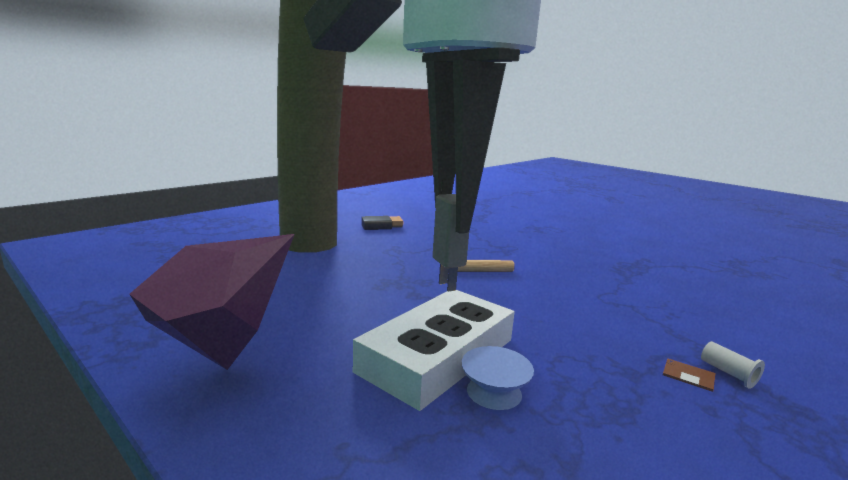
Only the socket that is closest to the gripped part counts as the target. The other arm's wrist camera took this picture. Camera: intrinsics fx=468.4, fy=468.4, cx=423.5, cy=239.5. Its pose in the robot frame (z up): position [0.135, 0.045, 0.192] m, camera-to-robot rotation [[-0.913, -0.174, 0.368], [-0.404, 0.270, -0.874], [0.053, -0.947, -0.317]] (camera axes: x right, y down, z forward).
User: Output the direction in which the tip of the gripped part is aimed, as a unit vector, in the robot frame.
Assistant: [0.00, 0.00, -1.00]
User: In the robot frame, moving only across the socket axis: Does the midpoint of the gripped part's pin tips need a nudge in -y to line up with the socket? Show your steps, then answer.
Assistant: Move right ≈ 2.9 mm, along [-0.94, -0.33, 0.00]
Move away from the camera ≈ 4.0 mm, along [0.33, -0.94, 0.00]
y: 2.9 × -0.33 + 4.0 × -0.94 = -4.7 mm
Answer: yes
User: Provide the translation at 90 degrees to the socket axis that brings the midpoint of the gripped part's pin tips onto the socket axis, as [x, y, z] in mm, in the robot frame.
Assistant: [-1.5, -4.7, 0.0]
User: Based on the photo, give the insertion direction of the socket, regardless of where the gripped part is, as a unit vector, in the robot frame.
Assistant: [0.00, 0.00, -1.00]
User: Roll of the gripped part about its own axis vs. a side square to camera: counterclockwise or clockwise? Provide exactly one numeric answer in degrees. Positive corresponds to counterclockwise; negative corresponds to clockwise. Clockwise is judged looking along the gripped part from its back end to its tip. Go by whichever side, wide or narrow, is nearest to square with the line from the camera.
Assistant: 30
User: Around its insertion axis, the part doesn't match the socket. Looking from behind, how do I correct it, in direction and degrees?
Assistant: Counter-clockwise by 26°
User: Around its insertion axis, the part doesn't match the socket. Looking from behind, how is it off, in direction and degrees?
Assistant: Clockwise by 26°
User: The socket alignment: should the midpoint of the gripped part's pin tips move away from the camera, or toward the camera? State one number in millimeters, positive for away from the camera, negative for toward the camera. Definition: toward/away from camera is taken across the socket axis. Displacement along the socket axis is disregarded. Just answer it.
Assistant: 4.0
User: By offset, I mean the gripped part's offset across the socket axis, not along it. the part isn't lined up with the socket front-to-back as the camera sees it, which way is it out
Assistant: forward, toward the camera
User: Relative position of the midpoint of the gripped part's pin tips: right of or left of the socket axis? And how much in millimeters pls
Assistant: left, 2.9 mm
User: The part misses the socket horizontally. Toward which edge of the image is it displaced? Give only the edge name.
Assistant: left
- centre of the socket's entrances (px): (448, 325)
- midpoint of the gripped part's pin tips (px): (447, 287)
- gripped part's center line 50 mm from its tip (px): (452, 218)
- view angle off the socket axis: 61 degrees
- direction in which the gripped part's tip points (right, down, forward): [-0.05, 0.95, 0.32]
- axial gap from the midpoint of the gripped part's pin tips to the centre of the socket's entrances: 31.5 mm
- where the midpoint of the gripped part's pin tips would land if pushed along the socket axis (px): (444, 327)
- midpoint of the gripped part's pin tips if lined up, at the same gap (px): (451, 285)
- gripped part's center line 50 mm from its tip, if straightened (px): (452, 218)
